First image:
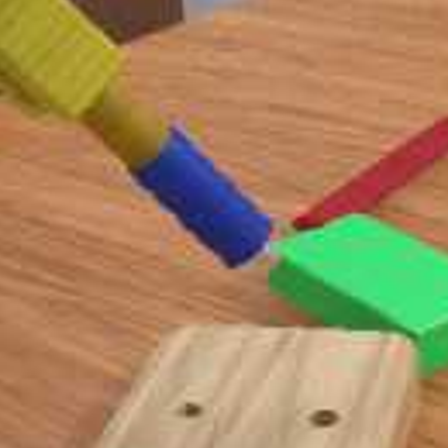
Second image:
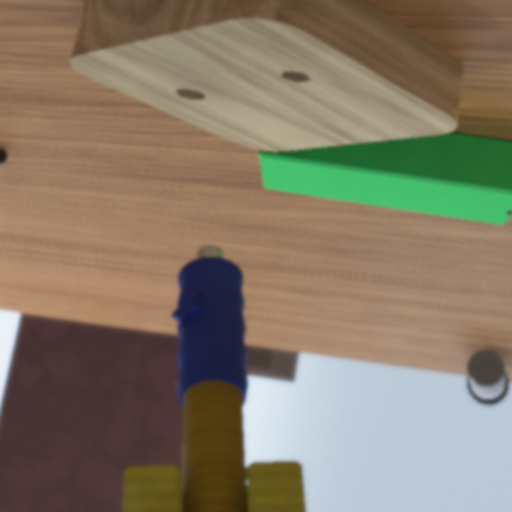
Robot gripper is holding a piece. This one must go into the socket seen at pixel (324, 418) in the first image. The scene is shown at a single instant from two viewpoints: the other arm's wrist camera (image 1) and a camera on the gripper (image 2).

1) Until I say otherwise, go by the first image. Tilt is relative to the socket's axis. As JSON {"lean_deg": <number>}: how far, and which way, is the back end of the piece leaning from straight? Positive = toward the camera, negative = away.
{"lean_deg": 7}

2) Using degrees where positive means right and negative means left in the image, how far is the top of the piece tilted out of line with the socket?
-34°

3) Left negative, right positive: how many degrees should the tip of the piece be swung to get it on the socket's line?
-34°

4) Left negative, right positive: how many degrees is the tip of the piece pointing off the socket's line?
34°

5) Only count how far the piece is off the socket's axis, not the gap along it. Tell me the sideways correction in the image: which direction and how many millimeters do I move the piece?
Right, 5.9 mm

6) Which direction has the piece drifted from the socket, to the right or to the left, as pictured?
It has drifted to the left.

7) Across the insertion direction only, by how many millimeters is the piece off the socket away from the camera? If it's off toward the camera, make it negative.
+5.8 mm

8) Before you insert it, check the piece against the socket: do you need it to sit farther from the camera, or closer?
Closer

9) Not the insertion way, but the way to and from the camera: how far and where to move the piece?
5.8 mm closer to the camera
